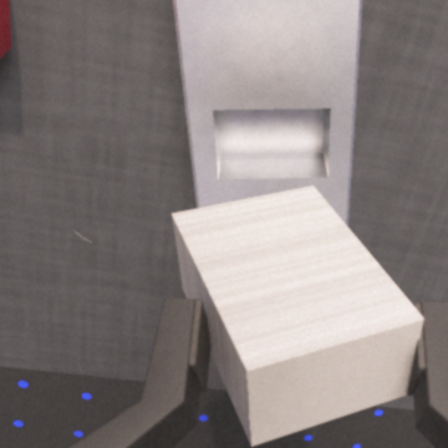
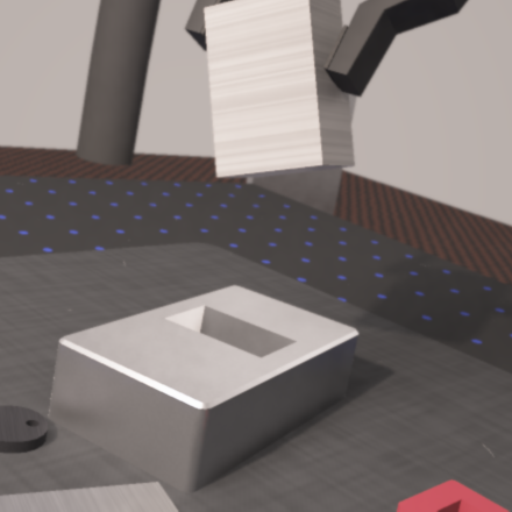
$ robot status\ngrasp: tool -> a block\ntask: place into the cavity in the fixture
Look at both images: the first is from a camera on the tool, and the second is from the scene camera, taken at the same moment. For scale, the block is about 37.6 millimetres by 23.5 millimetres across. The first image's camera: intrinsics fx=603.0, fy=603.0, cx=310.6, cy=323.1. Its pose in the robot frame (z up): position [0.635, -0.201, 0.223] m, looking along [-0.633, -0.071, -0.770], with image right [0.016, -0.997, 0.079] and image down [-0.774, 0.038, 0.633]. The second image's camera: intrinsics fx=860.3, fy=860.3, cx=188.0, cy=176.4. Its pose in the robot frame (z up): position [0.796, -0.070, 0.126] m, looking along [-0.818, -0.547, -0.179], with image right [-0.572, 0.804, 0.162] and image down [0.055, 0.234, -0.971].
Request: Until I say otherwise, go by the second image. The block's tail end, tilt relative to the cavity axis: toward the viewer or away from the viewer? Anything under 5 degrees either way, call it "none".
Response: away
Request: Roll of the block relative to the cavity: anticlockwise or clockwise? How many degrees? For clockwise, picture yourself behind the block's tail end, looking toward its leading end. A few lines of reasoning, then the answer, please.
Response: Across its leading end, its midline runs from (236, 177) to (339, 165)
Matched to the cavity, that would run from (236, 177) to (339, 165)
So it's rolled about 0°
=> 0 degrees
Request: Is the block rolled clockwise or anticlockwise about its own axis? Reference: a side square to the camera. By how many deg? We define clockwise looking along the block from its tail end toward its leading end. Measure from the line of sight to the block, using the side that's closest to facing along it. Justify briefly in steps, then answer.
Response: Across its leading end, its midline runs from (236, 177) to (339, 165)
Square to the camera, that would run from (227, 176) to (344, 166)
So it's rolled about 28° clockwise
=> clockwise, 28 degrees
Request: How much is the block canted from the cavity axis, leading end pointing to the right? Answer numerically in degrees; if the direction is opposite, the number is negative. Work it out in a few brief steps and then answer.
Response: Leading end at (285, 171)
50 mm back along its center line: (273, 19)
If it were straight, that would be at (314, 15)
The difference has a component of 40.6 px to the left
At about 3.15 px/mm, that's 40.6 / 3.15 = 12.9 mm
Its tail end leans asin(12.9 / 50) = 15° that way, so its leading end points to the right
=> 15
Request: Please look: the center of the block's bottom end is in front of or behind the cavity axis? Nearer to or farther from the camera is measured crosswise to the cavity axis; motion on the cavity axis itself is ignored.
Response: in front
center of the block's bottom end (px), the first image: (247, 237)
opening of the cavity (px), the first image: (272, 145)
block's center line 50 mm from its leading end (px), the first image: (325, 365)
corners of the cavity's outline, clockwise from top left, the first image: (212, 109), (330, 108), (328, 177), (218, 179)
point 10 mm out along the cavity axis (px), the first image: (273, 157)
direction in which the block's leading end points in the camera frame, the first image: [-0.40, -0.63, 0.66]
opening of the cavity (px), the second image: (230, 329)
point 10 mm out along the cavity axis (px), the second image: (235, 301)
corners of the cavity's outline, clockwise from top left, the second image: (164, 318), (204, 305), (297, 341), (261, 357)
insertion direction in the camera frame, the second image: [-0.16, 0.97, 0.18]
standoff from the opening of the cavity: 57.0 mm
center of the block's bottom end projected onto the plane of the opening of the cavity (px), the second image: (254, 337)
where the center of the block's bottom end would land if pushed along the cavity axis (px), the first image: (247, 149)
